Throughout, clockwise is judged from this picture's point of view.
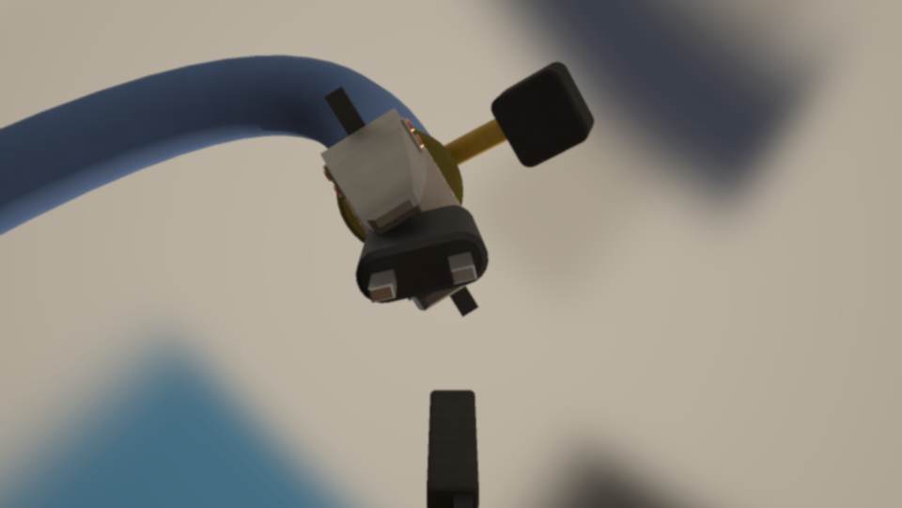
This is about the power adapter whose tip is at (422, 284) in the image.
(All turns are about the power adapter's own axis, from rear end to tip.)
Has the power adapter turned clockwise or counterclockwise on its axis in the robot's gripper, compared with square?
clockwise
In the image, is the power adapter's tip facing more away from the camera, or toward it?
toward
